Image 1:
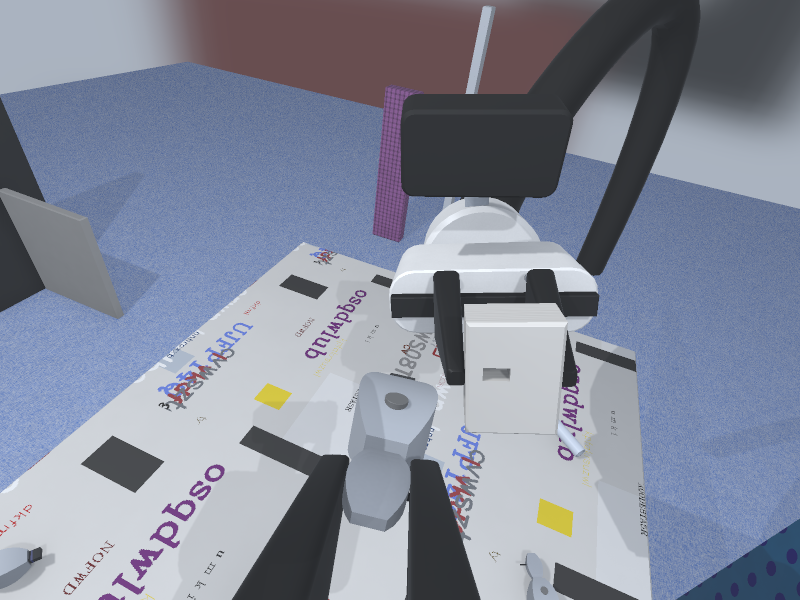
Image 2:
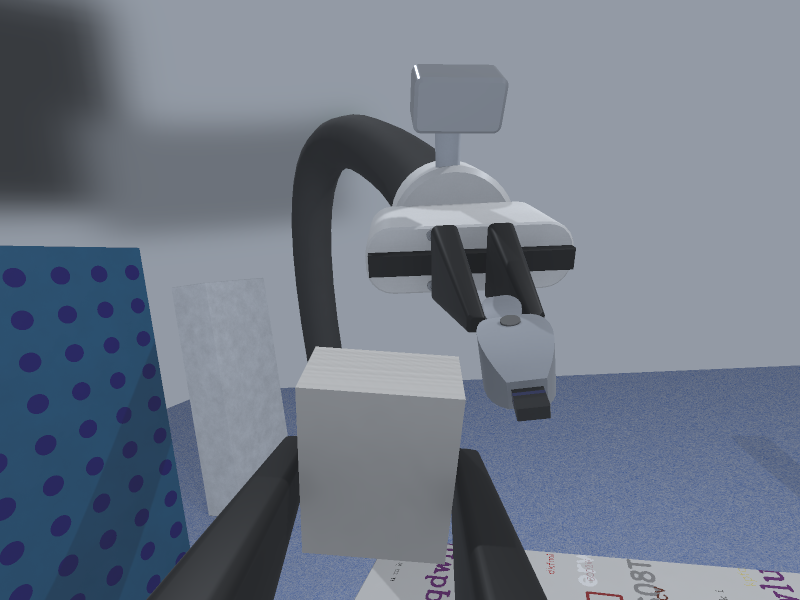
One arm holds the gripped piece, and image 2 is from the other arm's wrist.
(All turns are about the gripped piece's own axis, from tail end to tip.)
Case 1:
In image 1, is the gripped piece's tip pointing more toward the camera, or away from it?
away

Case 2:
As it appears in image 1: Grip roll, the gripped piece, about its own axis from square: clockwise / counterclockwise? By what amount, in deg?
clockwise, 9°

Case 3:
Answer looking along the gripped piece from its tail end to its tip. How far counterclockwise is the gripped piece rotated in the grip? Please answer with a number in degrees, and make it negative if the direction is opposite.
-9

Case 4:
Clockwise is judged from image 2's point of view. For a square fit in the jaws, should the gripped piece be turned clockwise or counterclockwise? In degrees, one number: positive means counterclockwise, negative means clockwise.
-9

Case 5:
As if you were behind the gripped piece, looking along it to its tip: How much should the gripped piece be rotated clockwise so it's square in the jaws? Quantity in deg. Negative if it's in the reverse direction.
-9
